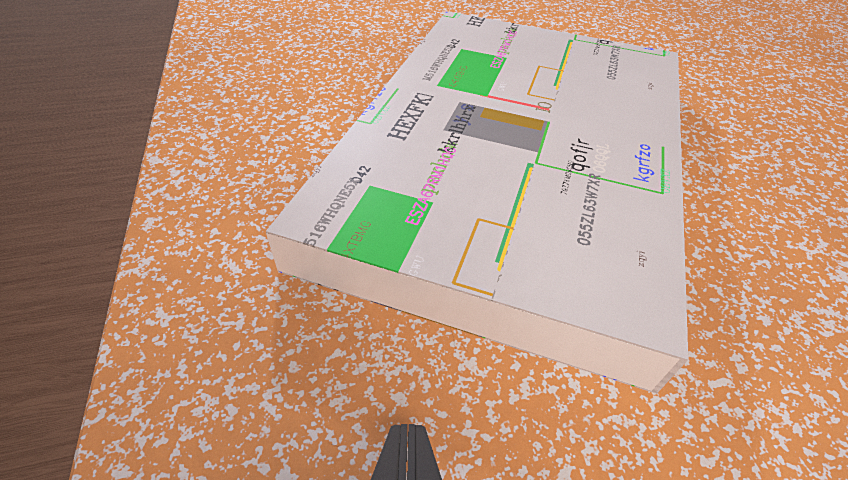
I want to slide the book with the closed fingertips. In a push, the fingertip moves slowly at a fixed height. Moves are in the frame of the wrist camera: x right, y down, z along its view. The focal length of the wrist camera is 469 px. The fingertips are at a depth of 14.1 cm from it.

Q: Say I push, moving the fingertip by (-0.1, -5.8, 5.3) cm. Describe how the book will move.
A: It slides, and turns clockwise by about 5° (seen from above).
